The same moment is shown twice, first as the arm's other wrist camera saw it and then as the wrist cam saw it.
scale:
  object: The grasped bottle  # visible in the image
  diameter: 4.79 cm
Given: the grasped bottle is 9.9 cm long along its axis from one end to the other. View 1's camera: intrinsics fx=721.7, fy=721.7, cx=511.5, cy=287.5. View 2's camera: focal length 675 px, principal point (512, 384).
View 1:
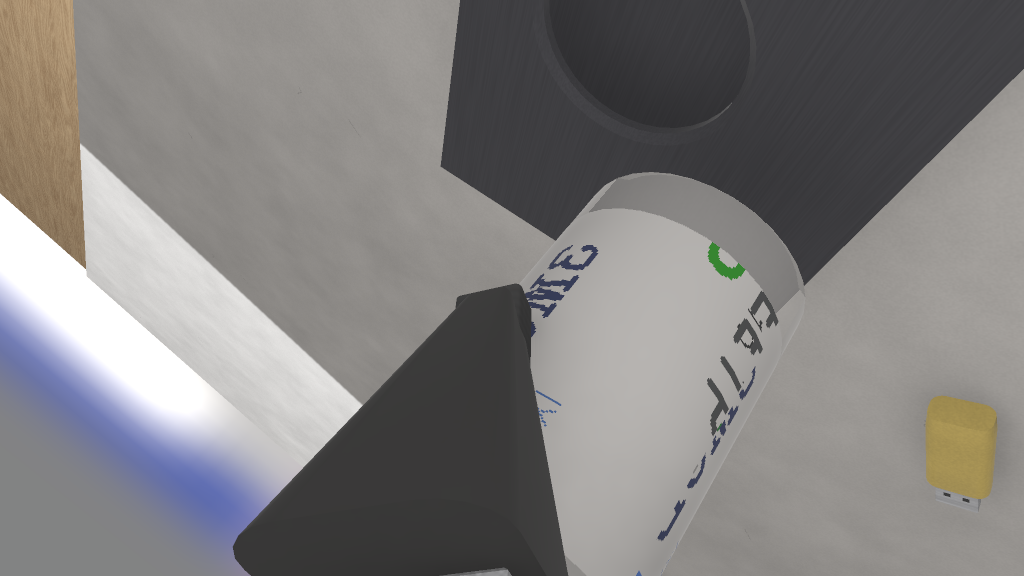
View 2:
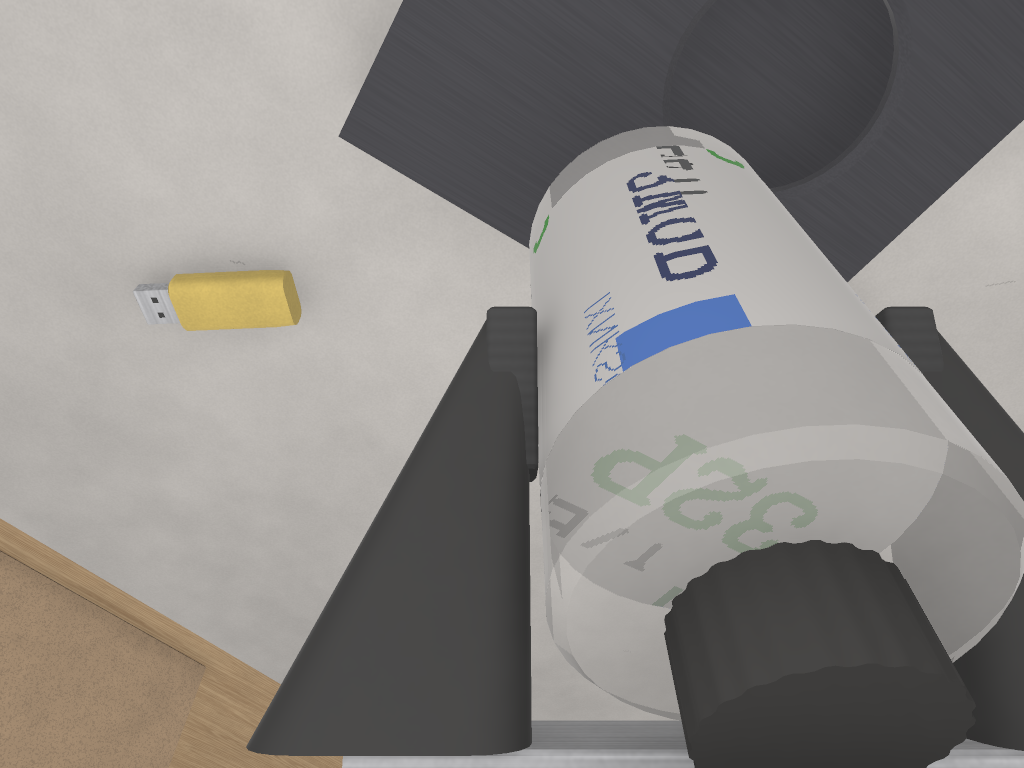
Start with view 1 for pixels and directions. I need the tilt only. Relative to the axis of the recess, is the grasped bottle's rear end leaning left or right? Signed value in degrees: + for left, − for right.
1.3
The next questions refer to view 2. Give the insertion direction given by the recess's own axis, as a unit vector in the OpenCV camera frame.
[0.00, -0.62, 0.78]
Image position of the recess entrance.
(784, 90)
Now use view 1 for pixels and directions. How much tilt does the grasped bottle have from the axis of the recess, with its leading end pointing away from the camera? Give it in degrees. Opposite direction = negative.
-1.0
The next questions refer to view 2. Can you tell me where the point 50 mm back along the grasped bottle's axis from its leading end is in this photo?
(700, 393)
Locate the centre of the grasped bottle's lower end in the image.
(646, 243)
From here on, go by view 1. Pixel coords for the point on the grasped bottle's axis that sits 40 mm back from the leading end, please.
(589, 407)
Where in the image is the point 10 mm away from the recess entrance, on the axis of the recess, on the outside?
(613, 66)
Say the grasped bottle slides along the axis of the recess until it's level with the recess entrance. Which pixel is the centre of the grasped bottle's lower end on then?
(748, 173)
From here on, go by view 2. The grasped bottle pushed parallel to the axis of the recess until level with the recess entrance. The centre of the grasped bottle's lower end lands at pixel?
(626, 185)
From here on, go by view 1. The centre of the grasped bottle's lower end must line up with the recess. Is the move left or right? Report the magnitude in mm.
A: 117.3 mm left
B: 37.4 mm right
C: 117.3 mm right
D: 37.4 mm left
D
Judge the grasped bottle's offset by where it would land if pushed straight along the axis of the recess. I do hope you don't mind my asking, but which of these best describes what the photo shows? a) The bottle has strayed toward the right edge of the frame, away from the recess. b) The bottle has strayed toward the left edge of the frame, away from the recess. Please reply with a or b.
a
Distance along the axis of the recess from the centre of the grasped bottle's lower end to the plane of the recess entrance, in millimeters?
30.4 mm
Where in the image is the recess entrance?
(635, 42)
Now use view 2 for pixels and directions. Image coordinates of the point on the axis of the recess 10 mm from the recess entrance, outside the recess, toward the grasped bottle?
(799, 103)
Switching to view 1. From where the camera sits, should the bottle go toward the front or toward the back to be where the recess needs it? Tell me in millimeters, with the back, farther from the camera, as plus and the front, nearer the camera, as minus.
-10.6 mm
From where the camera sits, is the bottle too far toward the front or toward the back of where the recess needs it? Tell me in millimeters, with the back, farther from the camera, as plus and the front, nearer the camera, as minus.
+10.6 mm
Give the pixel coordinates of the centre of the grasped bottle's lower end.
(691, 262)
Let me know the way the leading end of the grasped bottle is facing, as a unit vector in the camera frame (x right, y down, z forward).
[0.57, -0.67, 0.48]
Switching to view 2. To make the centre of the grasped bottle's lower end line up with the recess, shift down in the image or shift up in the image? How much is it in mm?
Up, 21.6 mm
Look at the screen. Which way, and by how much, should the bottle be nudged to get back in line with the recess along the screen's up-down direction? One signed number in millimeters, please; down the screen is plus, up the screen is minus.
-21.6 mm
